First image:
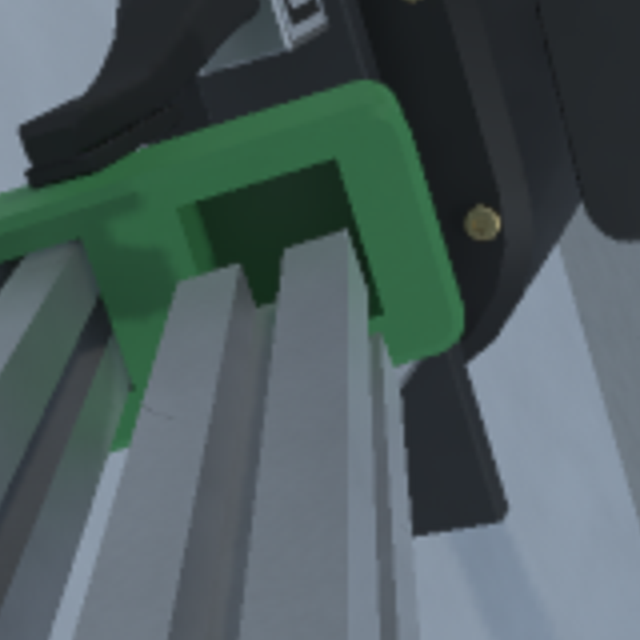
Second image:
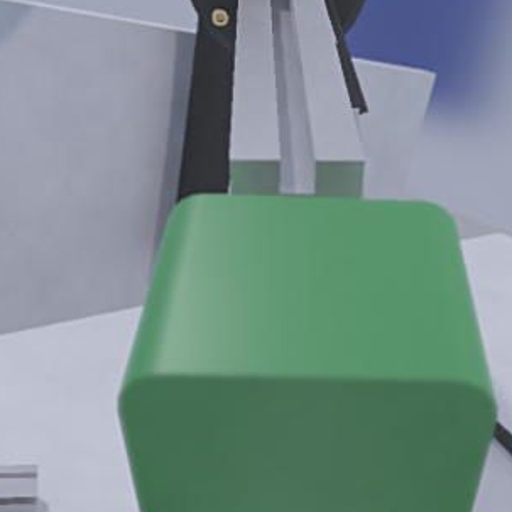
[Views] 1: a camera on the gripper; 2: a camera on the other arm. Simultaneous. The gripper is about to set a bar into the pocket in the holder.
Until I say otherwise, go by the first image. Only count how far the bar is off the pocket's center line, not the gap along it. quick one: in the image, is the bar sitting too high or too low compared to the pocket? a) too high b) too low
b
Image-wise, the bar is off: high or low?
Low
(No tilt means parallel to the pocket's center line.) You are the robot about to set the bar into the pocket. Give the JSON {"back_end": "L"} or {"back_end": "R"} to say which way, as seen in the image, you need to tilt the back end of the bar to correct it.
{"back_end": "R"}
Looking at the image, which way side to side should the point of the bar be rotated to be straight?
Left
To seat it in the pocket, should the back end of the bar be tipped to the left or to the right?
right
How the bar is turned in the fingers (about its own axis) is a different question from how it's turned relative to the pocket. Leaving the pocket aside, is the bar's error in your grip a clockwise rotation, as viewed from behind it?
No
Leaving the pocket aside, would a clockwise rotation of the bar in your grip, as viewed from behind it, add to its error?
No
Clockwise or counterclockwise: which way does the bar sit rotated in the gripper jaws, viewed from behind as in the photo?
Counterclockwise
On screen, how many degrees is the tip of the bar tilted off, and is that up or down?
5°, up
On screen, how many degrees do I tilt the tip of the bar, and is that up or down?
5°, down
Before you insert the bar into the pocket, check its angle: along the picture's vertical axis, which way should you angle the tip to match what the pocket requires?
Down
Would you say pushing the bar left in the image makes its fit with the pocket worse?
No
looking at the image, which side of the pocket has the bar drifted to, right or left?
right
